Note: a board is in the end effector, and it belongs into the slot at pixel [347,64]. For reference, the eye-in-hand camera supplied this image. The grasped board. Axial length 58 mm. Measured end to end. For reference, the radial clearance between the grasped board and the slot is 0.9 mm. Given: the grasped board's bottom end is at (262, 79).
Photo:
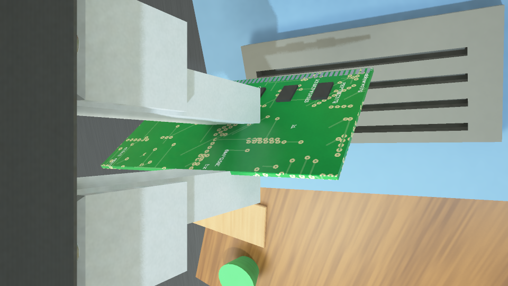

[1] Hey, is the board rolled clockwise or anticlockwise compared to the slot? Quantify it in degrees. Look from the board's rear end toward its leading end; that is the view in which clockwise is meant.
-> clockwise, 1 degree

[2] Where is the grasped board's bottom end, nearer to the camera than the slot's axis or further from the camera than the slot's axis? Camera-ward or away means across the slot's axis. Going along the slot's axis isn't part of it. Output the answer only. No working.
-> further

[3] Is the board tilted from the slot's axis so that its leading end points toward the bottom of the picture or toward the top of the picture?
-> up

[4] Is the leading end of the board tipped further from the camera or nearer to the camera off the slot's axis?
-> nearer

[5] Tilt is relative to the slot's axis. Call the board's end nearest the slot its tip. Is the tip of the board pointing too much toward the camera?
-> Yes
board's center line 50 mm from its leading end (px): (209, 155)
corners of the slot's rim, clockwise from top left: (257, 71), (465, 47), (465, 55), (258, 77)
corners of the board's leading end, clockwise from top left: (181, 85), (366, 67), (367, 71), (182, 88)
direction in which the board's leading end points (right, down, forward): [0.38, -0.63, 0.68]
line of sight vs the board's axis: 39 degrees
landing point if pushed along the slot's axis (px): (287, 68)
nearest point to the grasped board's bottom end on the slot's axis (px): (329, 75)
